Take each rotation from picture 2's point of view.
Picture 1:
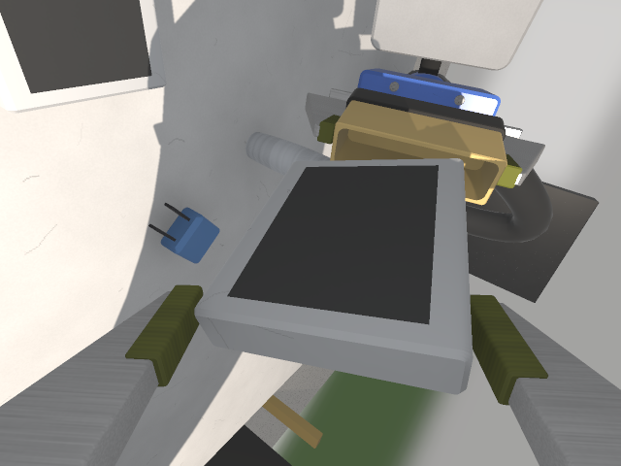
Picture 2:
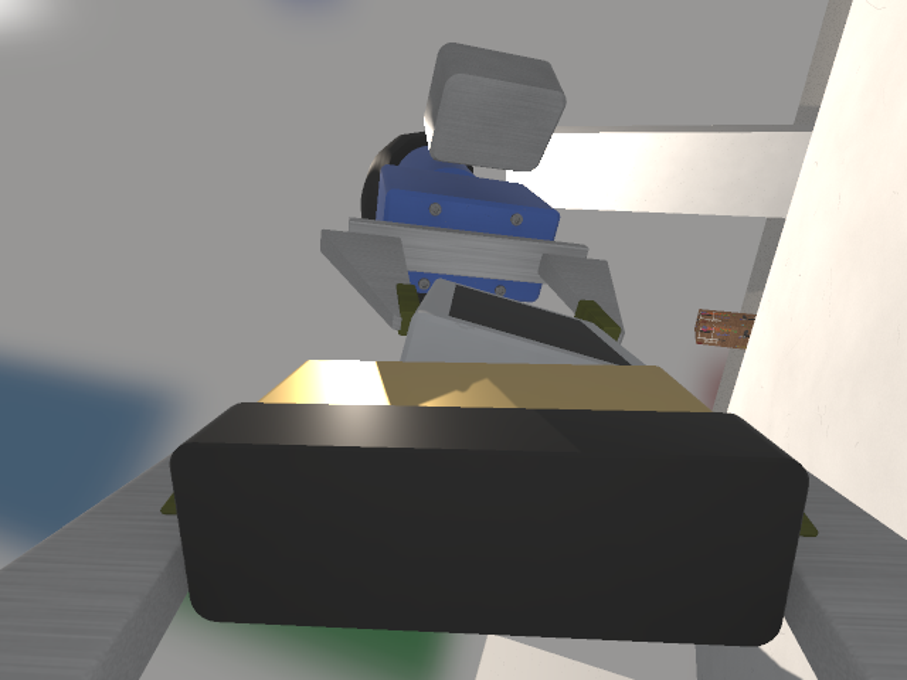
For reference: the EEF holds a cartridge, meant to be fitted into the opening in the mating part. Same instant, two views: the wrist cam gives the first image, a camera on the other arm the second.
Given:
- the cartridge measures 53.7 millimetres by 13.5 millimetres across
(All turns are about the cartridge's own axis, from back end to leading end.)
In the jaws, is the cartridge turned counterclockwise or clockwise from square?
clockwise
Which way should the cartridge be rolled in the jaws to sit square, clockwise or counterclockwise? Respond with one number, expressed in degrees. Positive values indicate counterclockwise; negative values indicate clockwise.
9
